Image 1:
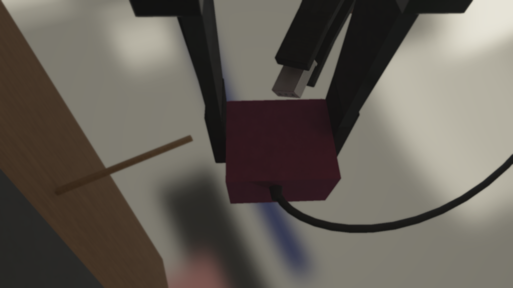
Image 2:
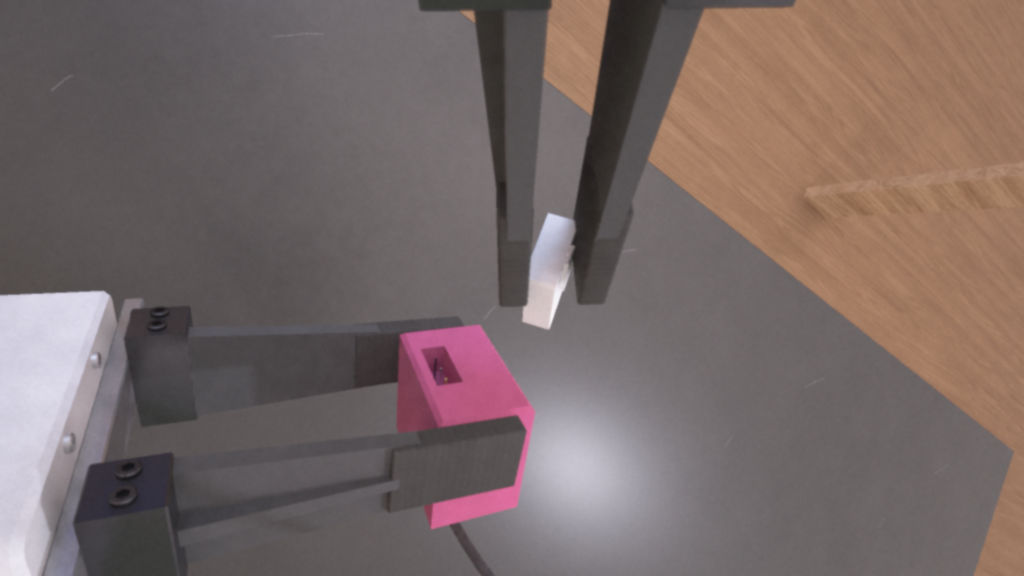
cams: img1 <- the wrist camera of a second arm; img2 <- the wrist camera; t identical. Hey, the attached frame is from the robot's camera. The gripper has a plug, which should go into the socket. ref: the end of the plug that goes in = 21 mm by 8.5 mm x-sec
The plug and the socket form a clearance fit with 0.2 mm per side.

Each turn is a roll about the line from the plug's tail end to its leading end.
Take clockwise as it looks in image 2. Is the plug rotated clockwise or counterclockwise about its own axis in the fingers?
clockwise
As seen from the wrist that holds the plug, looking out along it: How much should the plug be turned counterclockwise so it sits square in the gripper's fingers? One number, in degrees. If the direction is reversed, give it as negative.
+21
